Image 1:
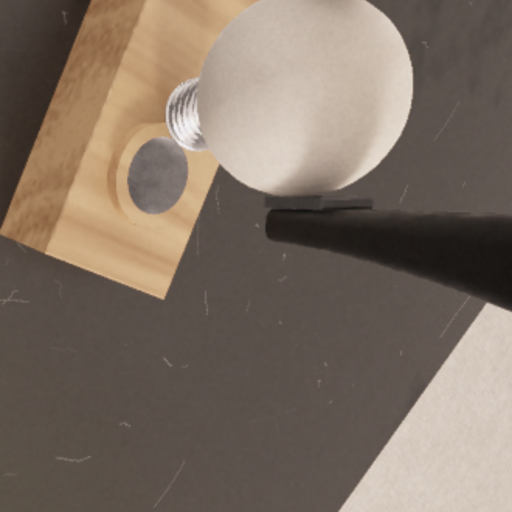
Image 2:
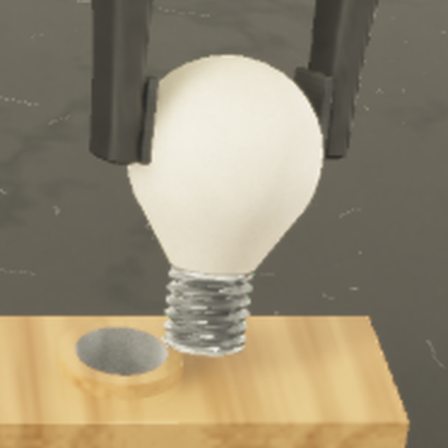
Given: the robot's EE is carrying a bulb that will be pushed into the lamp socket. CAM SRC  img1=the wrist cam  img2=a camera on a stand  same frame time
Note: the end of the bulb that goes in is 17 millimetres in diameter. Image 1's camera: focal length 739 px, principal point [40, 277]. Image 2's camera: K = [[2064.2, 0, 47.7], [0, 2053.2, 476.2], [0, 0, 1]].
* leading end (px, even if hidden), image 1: [194, 115]
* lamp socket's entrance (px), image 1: [158, 176]
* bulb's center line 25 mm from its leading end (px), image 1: [256, 103]
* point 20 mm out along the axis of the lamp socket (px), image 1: [217, 188]
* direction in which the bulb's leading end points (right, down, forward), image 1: [-0.31, -0.11, 0.95]
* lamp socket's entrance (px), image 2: [121, 350]
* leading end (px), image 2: [203, 345]
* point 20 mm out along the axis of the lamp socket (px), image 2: [127, 264]
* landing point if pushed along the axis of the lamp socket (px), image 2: [202, 354]
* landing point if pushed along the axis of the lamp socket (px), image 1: [188, 114]

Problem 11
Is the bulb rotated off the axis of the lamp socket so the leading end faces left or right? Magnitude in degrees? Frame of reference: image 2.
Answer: 1 degree left

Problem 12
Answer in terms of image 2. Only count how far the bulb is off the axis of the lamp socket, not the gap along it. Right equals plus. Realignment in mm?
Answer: -16.3 mm

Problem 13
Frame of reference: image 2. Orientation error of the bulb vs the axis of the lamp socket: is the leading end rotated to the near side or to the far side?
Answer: near side

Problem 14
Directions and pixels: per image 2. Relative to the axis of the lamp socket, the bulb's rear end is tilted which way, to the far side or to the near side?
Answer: far side

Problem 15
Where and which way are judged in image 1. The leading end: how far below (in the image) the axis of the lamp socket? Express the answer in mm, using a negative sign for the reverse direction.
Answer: -15.3

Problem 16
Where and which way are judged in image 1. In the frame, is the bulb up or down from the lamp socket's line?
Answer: It's up from the line in the frame.
